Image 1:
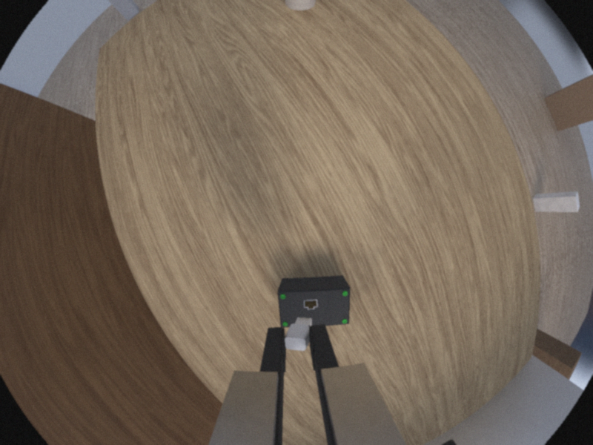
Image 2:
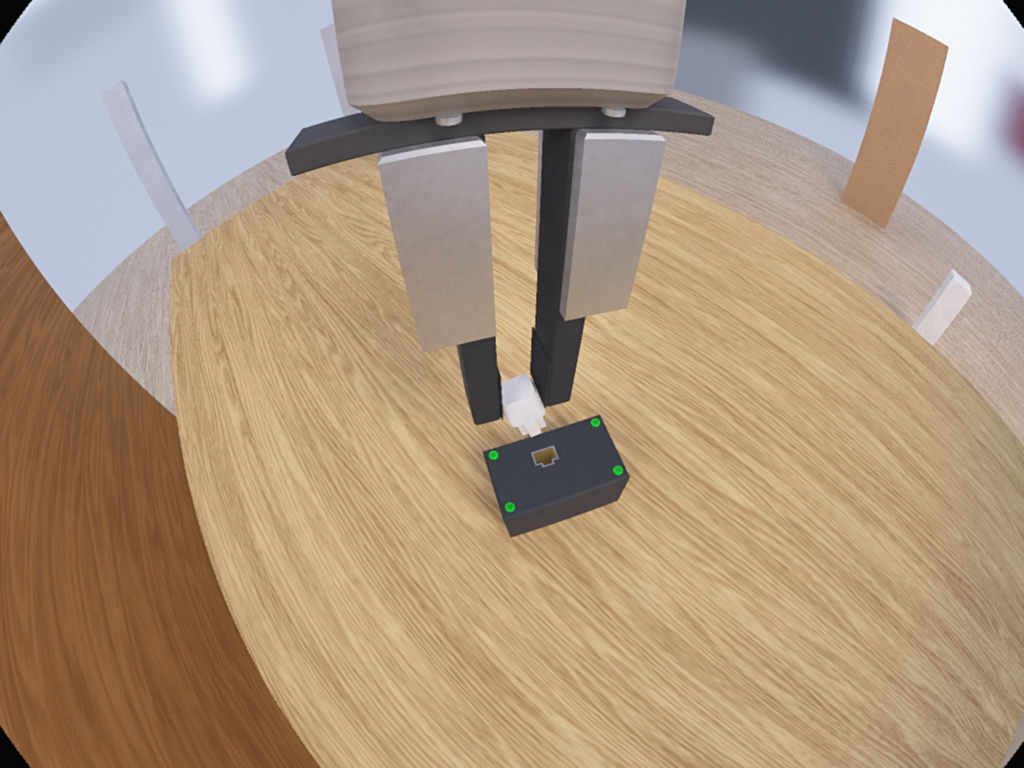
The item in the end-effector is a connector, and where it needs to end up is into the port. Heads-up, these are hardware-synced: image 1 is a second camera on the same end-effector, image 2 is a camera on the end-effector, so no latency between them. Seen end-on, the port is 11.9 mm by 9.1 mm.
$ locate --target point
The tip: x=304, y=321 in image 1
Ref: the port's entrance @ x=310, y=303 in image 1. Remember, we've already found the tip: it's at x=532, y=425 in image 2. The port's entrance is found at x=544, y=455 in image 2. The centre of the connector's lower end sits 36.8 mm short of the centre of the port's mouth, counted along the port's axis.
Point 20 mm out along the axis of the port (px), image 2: x=544, y=439
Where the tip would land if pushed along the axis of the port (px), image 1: x=305, y=303
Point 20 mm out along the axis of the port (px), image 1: x=311, y=312
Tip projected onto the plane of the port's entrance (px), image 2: x=535, y=457
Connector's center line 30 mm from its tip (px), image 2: x=516, y=394
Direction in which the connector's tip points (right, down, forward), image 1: [0.23, -0.05, 0.97]
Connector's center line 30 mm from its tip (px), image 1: x=296, y=341
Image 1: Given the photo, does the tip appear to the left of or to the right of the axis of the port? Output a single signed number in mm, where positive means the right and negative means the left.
-5.4
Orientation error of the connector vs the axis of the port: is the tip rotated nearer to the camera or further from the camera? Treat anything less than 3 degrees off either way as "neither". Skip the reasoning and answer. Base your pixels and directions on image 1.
neither
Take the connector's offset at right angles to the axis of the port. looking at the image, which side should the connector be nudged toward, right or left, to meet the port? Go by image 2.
right
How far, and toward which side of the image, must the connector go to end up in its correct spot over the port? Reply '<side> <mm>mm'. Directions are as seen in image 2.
right 5.4mm
